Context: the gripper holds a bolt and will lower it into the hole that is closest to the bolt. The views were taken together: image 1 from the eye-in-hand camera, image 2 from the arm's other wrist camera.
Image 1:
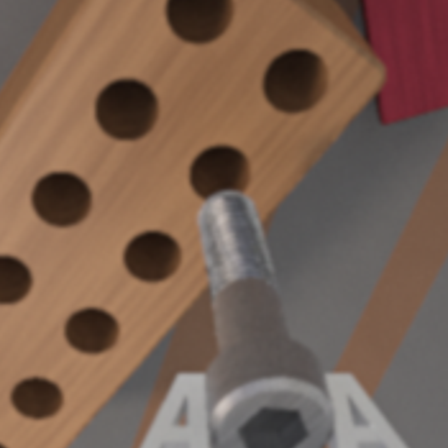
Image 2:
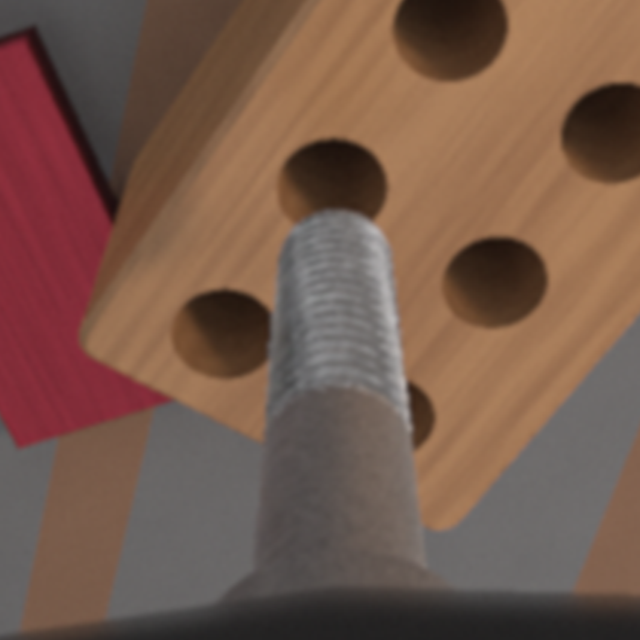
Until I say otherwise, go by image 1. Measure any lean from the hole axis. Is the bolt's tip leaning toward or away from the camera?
It's leaning toward the camera.
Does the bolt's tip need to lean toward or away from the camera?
It needs to lean away from the camera.
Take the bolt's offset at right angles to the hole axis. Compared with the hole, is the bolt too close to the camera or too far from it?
Too far
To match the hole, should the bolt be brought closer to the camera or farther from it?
Closer
